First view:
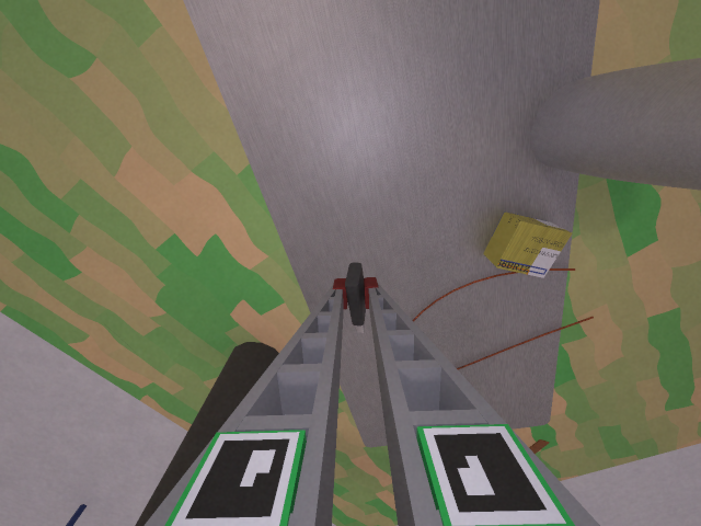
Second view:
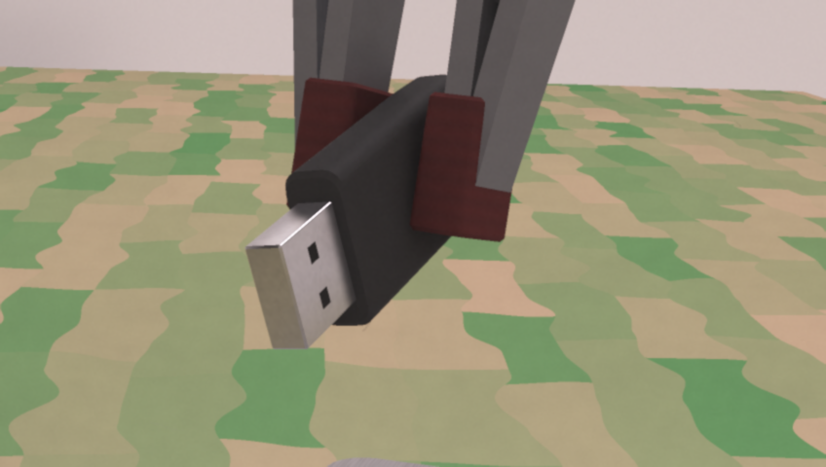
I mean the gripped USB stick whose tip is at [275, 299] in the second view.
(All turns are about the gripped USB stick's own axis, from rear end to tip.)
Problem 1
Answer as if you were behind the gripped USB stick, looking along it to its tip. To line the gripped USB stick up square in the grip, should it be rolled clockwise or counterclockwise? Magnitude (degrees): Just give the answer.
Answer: Counterclockwise, 9.6 degrees
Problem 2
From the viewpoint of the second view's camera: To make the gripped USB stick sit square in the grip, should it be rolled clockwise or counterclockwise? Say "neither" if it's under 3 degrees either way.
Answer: Clockwise
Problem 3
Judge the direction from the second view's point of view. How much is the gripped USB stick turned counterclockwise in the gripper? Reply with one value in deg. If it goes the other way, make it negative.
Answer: 9.6
